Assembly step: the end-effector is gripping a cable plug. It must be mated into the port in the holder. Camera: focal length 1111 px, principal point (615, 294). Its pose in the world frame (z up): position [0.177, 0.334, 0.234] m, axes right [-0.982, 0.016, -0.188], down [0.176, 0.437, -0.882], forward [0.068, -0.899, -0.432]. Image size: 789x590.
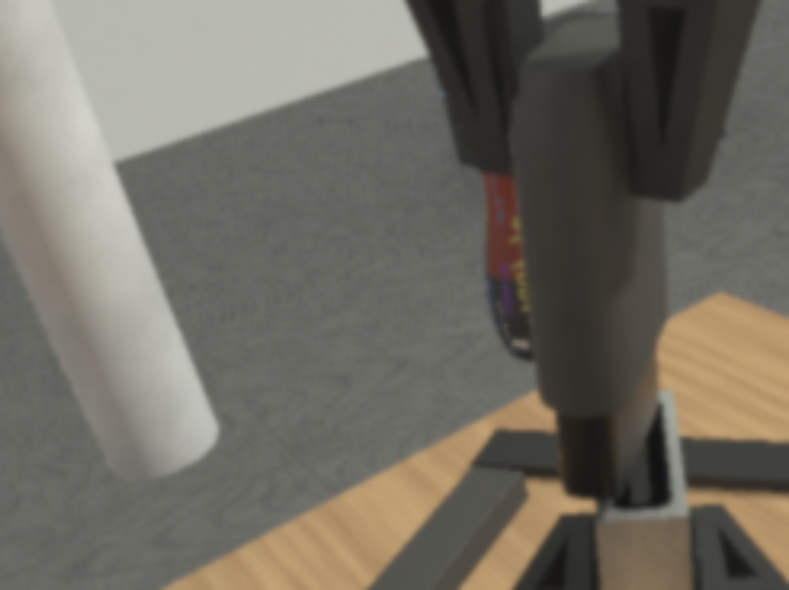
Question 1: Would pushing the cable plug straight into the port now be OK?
No. Twist the cable plug 16° anticlockwise, as seen from its back end. Move the cable plug 3 mm to the right and 2 mm further from the camera. Then slide it straight in.
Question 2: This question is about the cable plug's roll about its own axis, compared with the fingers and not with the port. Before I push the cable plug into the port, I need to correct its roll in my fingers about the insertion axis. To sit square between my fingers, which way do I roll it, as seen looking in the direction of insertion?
Clockwise
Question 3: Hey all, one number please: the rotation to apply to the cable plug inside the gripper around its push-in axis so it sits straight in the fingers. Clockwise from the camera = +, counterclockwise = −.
16°
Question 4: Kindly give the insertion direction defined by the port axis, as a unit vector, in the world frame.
[0.12, -0.02, -0.99]
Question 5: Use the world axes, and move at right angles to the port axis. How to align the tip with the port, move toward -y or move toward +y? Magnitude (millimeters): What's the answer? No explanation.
2 mm -y
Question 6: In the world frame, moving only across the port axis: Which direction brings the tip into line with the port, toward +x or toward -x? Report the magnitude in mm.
2 mm -x
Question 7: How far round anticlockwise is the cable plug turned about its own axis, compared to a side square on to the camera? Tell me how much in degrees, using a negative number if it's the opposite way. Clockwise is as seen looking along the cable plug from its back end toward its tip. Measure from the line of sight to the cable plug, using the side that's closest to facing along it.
-17
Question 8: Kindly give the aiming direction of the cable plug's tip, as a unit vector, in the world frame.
[0.12, -0.02, -0.99]
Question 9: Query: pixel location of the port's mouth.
(637, 450)
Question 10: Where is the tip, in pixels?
(614, 442)
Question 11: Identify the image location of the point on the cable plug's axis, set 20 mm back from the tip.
(601, 280)
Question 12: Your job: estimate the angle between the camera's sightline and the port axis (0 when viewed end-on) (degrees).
55
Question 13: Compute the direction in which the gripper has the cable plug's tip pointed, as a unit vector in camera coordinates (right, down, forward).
[0.06, 0.89, 0.46]
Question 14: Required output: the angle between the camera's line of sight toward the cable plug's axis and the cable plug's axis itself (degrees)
55
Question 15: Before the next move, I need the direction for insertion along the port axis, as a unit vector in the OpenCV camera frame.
[0.06, 0.89, 0.46]
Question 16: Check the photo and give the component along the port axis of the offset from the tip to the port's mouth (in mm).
2
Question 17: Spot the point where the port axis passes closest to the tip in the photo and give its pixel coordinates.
(636, 431)
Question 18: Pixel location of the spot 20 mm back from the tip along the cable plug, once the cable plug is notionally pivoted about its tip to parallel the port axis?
(601, 280)
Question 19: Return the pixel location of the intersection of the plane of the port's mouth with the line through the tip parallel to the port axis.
(615, 461)
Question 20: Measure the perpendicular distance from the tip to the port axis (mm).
3
